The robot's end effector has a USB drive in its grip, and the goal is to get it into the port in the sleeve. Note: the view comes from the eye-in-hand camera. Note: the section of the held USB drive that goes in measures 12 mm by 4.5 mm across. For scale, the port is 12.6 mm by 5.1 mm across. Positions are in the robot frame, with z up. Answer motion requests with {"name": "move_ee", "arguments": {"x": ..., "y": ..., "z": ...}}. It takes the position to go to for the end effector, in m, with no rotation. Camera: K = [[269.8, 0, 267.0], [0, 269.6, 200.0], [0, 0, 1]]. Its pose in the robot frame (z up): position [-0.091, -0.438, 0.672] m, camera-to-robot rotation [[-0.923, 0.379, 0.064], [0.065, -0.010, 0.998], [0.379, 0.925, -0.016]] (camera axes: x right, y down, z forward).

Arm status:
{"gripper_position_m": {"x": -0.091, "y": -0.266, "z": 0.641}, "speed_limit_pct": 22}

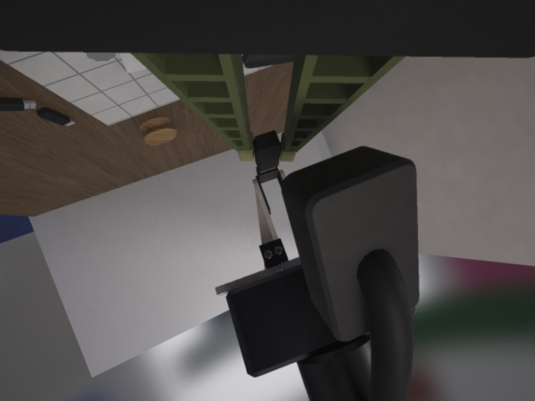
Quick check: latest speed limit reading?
22%
